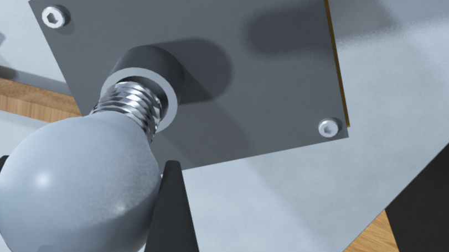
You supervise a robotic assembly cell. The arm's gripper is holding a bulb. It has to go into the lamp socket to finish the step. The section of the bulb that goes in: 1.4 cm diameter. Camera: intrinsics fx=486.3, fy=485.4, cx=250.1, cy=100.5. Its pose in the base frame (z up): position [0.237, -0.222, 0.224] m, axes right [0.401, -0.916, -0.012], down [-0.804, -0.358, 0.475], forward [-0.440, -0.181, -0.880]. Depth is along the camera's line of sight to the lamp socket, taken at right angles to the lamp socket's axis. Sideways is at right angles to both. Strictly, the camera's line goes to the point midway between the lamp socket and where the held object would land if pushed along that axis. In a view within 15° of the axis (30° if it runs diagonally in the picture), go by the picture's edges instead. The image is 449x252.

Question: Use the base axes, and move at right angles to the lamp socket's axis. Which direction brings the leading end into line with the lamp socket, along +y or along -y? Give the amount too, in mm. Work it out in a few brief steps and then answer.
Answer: Move right ≈ 0.9 mm, along [-0.06, -1.00, 0.00]
Move to the far side ≈ 8.9 mm, along [-1.00, 0.06, 0.00]
y: 0.9 × -1.0 + 8.9 × 0.06 = -0.4 mm
Answer: 0.4 mm -y

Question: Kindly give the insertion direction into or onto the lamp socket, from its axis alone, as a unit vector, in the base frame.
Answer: [0.00, 0.00, -1.00]

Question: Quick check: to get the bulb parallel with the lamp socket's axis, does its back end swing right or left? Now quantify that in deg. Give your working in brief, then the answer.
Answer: Leading end at (132, 107)
30 mm back along its center line: (83, 194)
If it were straight, that would be at (92, 195)
The difference has a component of 7.9 px left
At about 6.13 px/mm, that's 7.9 / 6.13 = 1.3 mm
Its back end leans asin(1.3 / 30) = 2° that way, so its leading end points right
Answer: 2° right

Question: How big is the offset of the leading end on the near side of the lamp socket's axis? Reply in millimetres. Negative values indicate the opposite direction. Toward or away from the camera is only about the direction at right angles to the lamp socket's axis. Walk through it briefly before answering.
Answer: Leading end at (132, 107), lamp socket at (139, 102)
Gap along the axis ≈ 17.7 mm
Pushed straight in, it lands at (148, 73)
Its miss has a component of 29.9 px to the near side
Scale that way ≈ 3.37 px/mm
Offset = 29.9 / 3.37 = 8.9 mm
Answer: +8.9

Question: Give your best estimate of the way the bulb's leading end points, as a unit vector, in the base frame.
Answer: [0.02, -0.04, -1.00]

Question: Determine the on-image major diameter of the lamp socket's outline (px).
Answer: 60

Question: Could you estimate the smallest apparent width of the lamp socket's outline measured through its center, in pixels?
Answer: 50

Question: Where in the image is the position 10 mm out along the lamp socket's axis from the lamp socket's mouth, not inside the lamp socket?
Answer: (130, 122)

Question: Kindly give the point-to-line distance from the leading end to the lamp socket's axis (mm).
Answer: 8.9
